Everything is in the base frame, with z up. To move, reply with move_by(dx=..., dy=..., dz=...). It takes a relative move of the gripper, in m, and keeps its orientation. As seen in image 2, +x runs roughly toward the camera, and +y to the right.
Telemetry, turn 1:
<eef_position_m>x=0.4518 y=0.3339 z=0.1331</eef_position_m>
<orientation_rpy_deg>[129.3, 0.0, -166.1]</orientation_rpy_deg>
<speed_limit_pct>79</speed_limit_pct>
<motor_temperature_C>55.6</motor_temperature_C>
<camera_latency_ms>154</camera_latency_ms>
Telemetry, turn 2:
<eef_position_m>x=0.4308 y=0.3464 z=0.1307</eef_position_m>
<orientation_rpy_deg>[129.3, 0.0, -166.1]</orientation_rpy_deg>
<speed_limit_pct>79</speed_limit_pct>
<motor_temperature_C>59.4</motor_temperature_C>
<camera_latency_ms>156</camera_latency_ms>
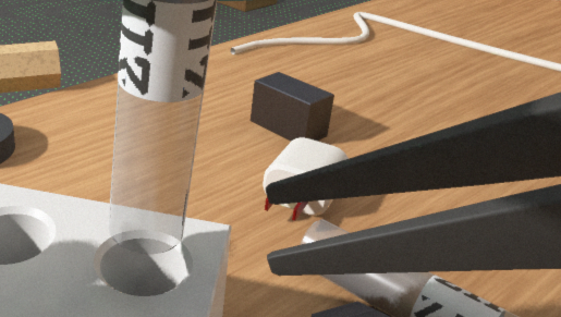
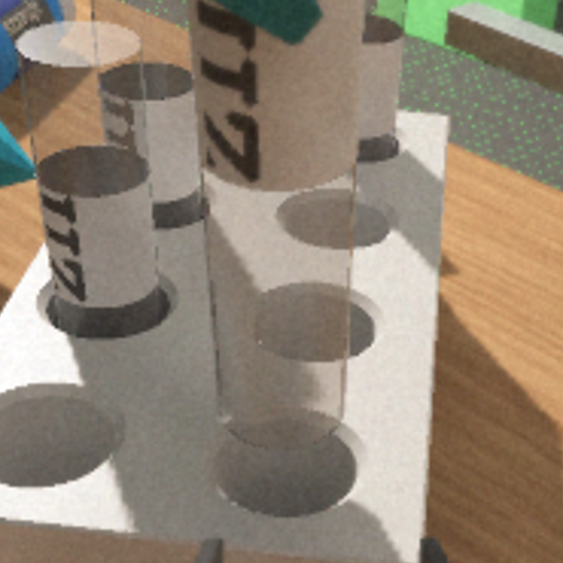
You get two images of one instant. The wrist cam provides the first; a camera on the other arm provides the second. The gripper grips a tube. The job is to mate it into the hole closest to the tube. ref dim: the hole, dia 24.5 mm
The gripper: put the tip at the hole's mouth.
move_by(dx=-0.0007, dy=0.0009, dz=-0.0113)

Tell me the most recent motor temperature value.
59.4 C

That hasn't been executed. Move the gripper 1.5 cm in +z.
move_by(dx=0.0000, dy=0.0000, dz=0.0150)
